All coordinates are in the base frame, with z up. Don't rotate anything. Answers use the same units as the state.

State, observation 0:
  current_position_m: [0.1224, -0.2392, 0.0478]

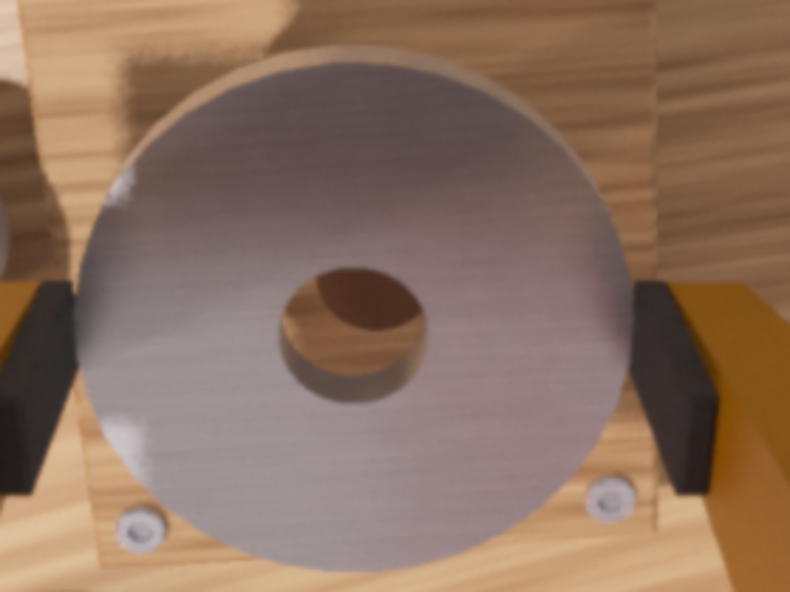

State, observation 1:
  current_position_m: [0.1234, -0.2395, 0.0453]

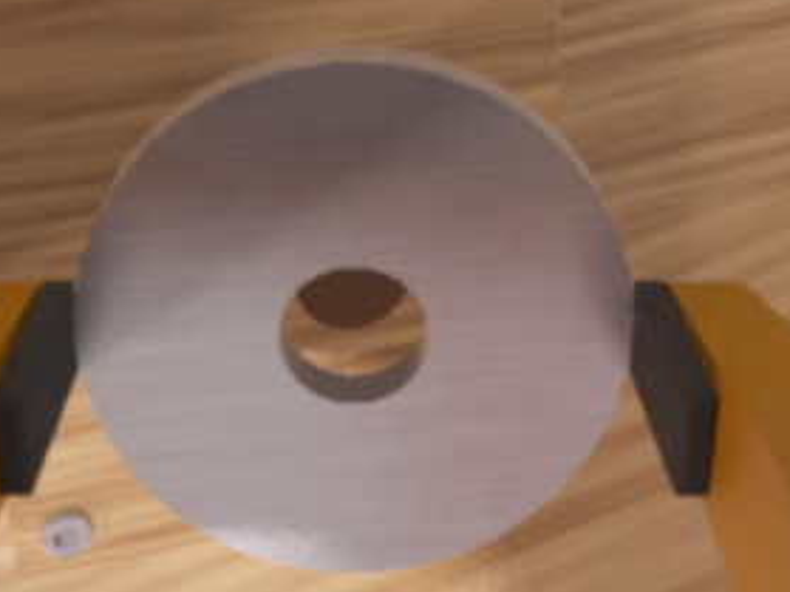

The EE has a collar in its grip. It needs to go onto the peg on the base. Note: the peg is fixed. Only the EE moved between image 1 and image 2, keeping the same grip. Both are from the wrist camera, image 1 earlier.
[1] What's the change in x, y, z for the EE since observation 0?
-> [0.0010, -0.0003, -0.0025]
